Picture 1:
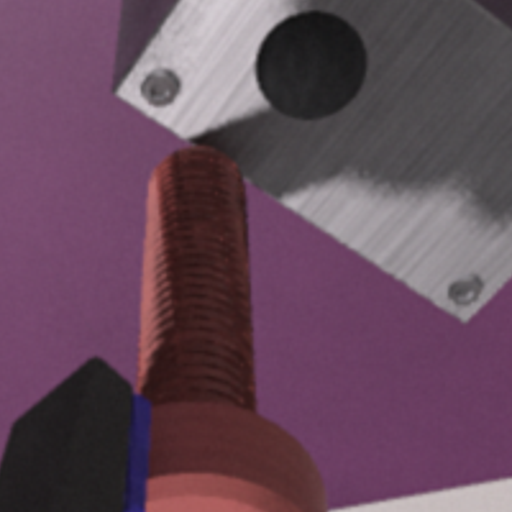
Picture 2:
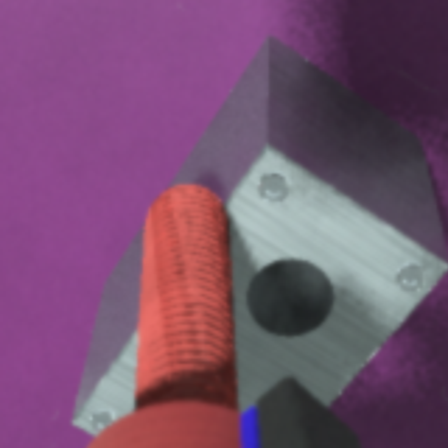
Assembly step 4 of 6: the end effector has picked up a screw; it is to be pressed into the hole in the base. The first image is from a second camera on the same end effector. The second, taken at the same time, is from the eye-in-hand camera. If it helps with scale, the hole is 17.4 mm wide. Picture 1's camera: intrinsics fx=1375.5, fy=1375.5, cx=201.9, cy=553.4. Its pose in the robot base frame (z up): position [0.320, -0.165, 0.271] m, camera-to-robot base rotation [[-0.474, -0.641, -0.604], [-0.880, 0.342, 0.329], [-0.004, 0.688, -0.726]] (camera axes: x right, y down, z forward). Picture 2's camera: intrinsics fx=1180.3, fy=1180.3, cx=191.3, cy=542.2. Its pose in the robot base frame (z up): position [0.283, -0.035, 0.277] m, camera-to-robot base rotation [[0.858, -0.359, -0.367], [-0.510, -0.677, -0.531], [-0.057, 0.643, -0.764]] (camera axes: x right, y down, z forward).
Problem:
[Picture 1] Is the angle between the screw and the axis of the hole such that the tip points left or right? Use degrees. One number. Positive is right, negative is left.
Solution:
0
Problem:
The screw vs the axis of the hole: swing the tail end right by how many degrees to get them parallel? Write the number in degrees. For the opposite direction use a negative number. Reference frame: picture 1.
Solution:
0
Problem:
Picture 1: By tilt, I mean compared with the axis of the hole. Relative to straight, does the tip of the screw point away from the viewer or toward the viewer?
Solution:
away
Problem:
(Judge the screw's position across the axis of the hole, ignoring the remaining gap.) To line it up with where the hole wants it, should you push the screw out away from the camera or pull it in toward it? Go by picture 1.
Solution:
Pull in
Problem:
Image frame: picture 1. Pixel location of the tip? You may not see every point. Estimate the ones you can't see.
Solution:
[197, 189]
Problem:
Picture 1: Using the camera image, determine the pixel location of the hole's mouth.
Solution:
[311, 66]
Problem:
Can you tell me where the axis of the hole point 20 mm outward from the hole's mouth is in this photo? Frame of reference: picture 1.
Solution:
[318, 126]
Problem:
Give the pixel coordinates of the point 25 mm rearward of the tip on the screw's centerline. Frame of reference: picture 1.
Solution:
[196, 264]
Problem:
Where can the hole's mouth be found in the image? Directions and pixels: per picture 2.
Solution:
[290, 298]
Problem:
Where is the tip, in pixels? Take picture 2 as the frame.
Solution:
[187, 222]
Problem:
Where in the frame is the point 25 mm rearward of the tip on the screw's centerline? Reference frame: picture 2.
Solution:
[187, 286]
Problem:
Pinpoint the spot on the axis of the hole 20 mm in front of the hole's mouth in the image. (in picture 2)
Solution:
[290, 350]
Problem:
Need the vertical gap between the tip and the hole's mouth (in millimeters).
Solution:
3
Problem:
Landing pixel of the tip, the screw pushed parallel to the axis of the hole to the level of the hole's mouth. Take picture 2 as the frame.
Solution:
[188, 216]
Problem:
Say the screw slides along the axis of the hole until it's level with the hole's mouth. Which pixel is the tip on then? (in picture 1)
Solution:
[197, 181]
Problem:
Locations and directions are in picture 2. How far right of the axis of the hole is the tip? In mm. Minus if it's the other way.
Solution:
-21
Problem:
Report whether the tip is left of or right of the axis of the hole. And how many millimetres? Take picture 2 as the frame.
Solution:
21 mm left
